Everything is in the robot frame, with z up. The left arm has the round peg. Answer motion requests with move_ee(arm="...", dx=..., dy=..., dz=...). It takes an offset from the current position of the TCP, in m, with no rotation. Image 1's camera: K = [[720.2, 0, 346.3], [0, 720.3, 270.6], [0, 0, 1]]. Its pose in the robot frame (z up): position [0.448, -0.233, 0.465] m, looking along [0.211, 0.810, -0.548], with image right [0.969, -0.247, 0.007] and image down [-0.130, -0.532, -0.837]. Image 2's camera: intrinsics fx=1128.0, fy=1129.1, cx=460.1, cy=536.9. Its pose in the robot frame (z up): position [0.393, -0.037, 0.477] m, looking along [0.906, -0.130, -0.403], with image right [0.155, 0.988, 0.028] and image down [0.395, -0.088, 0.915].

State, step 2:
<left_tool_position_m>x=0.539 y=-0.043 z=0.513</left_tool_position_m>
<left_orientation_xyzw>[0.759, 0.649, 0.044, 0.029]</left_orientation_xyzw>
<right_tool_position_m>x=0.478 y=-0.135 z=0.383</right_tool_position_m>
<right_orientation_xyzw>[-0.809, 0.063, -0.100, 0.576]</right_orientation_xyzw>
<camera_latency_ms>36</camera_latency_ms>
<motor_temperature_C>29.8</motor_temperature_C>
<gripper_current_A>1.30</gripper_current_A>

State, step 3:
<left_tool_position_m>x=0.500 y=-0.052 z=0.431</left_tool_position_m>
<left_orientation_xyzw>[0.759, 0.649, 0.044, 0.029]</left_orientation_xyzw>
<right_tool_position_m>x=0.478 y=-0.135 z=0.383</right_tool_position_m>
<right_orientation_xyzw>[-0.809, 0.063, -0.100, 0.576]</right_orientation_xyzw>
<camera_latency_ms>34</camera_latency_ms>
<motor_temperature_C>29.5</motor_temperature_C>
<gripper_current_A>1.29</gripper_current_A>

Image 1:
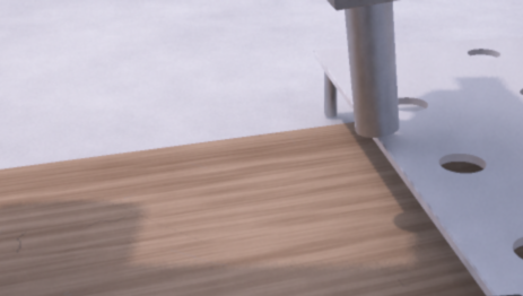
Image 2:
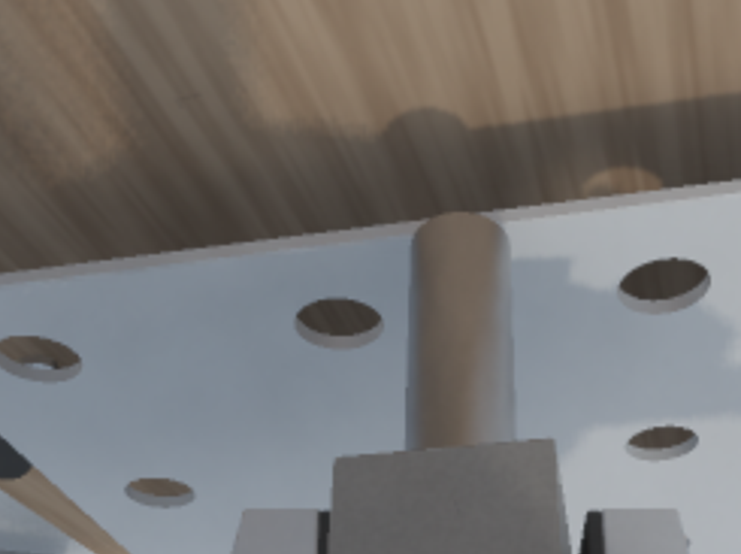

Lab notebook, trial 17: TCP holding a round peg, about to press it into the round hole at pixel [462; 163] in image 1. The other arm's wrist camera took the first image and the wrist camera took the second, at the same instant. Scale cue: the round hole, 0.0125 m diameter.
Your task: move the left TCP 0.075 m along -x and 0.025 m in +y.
move_ee(arm="left", dx=-0.075, dy=0.025, dz=0.000)
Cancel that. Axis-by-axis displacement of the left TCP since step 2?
x=-0.039 y=-0.009 z=-0.082
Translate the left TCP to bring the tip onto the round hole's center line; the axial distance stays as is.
move_ee(arm="left", dx=0.018, dy=-0.020, dz=0.000)
